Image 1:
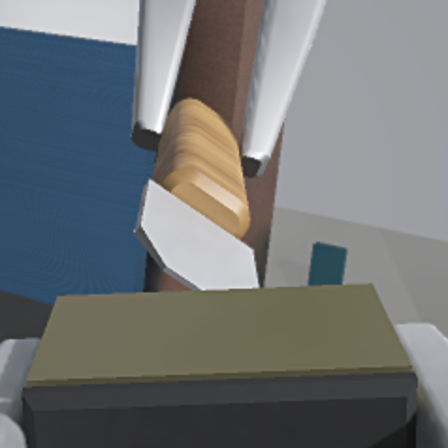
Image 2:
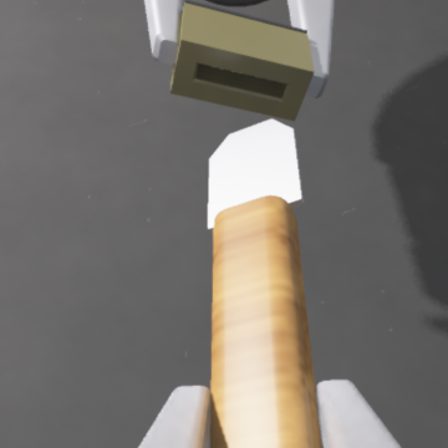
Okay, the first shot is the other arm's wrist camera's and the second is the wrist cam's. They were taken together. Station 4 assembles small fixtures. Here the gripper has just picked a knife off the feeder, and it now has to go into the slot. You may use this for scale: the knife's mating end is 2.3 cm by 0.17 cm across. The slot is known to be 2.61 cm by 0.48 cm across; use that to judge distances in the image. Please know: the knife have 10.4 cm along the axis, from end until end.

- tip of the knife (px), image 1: (198, 291)
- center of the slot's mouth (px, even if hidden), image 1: (217, 352)
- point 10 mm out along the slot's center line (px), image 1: (215, 318)
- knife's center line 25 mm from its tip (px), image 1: (198, 234)
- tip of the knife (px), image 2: (250, 128)
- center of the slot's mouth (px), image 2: (241, 82)
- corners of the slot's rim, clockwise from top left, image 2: (198, 64), (287, 85), (282, 99), (195, 79)
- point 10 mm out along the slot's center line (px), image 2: (242, 102)
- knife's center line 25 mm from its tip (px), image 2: (253, 191)
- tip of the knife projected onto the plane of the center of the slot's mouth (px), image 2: (248, 85)
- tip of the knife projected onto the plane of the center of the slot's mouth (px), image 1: (198, 355)
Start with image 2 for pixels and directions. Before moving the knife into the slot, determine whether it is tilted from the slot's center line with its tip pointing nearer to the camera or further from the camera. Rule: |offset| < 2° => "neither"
neither
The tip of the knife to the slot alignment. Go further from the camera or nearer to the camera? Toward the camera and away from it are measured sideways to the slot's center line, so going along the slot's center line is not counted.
nearer
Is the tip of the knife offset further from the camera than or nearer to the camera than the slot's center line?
further
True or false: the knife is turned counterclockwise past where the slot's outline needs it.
True
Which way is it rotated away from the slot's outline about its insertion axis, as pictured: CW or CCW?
CCW
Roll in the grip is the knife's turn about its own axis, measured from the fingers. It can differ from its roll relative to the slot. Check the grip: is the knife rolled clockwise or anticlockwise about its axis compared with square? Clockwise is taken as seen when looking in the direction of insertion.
anticlockwise
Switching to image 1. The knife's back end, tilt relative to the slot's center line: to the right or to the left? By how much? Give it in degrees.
0.0°
